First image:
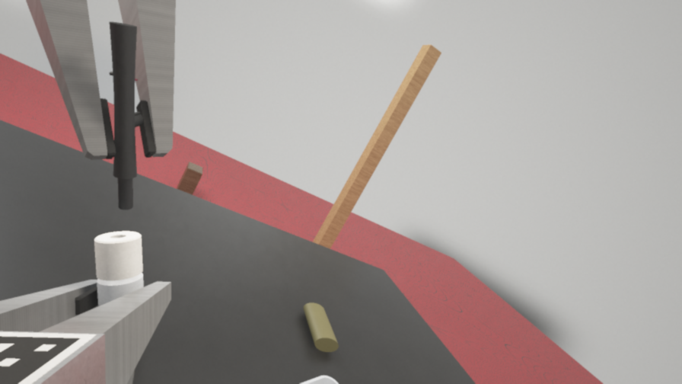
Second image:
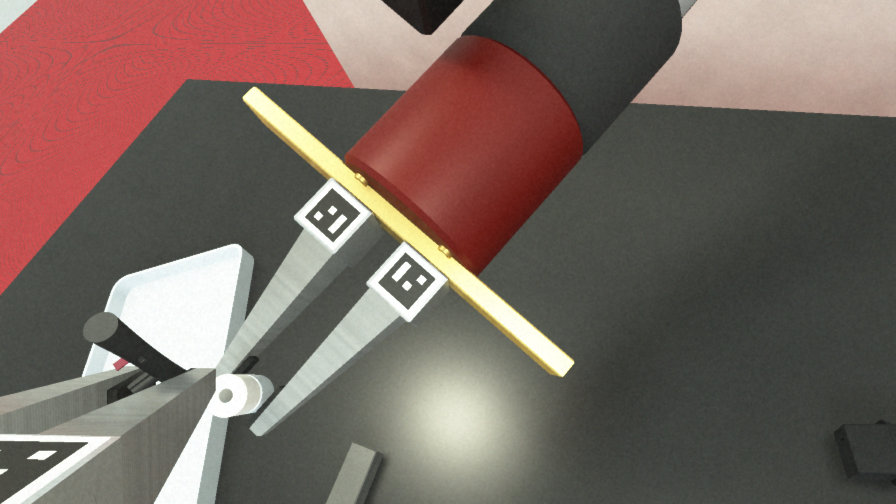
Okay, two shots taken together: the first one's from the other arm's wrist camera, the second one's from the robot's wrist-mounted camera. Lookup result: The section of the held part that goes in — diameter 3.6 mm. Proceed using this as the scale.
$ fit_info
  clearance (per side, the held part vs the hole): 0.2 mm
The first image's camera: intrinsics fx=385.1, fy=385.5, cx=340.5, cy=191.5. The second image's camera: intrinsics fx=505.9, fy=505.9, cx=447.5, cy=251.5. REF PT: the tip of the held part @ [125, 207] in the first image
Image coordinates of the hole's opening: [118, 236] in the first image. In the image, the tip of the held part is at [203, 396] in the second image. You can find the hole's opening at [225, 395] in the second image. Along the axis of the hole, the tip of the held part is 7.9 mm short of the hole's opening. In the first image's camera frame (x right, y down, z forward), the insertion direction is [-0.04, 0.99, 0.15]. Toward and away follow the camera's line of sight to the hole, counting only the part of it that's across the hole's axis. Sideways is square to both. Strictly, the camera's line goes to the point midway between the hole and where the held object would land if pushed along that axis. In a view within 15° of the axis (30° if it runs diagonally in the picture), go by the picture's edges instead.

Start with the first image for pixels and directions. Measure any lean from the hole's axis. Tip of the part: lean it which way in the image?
Right

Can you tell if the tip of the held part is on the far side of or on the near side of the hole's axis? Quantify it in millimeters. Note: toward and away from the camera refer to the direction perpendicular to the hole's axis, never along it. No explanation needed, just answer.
Far side, 1 mm

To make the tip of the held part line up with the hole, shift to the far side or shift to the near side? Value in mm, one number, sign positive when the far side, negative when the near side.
-1

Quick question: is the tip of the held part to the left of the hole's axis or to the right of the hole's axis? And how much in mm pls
Right, 2 mm

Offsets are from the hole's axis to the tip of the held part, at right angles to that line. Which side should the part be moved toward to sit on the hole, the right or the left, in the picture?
left

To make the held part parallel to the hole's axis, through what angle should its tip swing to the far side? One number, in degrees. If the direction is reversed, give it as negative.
-16
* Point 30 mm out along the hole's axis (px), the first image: [112, 125]
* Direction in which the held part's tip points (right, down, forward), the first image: [-0.20, 0.91, 0.37]
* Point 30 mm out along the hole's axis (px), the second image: [165, 400]
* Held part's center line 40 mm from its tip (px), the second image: [122, 341]
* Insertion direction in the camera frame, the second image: [-0.01, 0.24, 0.97]
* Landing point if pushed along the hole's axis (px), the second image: [217, 395]
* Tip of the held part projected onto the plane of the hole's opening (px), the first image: [127, 234]
